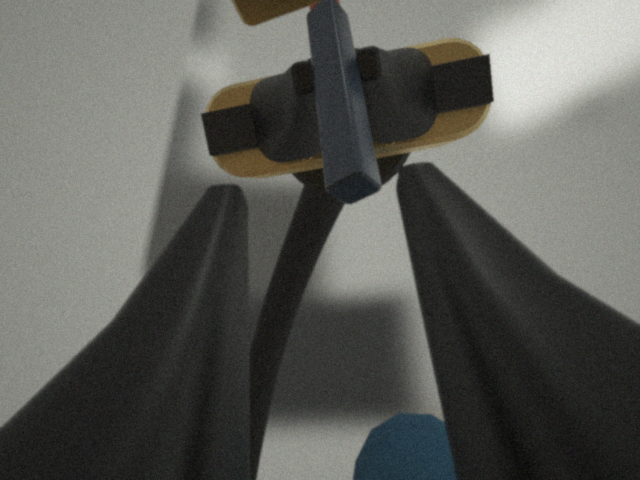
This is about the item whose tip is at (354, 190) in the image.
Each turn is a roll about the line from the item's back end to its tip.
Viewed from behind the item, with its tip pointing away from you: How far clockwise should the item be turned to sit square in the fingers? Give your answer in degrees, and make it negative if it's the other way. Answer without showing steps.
-29

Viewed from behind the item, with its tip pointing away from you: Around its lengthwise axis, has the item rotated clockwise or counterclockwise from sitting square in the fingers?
Clockwise

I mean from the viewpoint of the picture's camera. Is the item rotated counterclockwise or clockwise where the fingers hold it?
Counterclockwise

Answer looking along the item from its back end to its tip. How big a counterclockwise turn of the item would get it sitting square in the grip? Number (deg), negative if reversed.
+29
